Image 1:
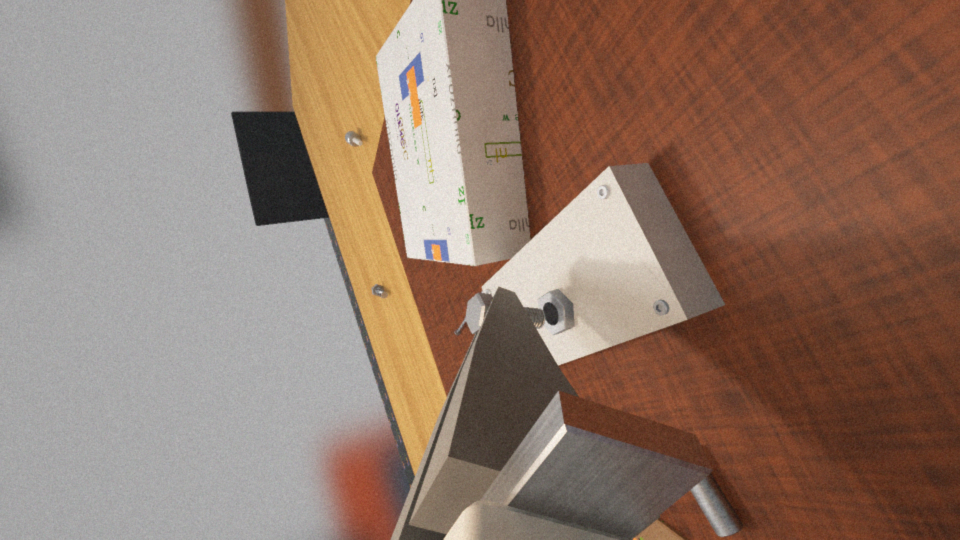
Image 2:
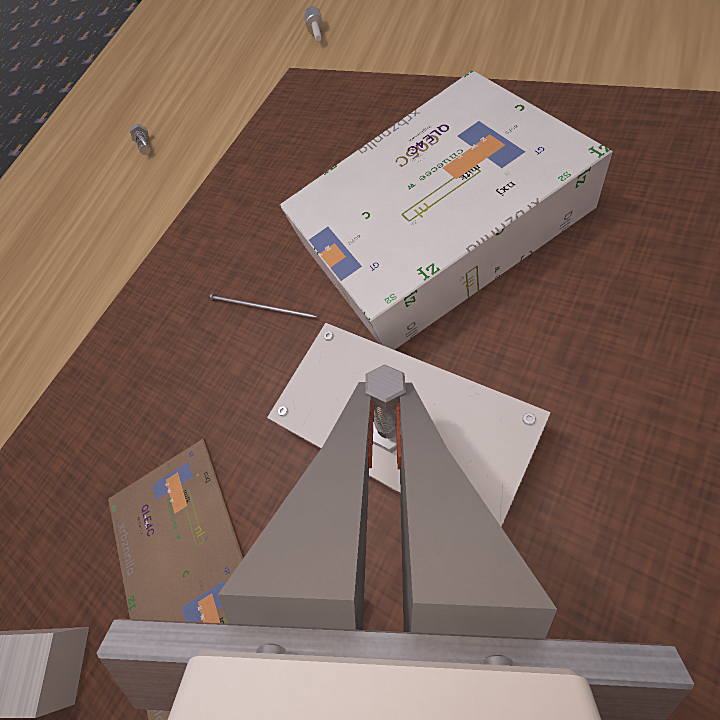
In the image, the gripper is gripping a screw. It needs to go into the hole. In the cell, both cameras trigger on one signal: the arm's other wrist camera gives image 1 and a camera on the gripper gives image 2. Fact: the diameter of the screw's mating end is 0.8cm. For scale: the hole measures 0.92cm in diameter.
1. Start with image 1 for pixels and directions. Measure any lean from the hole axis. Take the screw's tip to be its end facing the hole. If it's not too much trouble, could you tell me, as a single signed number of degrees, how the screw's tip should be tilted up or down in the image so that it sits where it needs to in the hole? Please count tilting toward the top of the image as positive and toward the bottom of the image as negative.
+17°
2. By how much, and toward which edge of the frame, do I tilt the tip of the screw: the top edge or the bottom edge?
17° toward the top edge
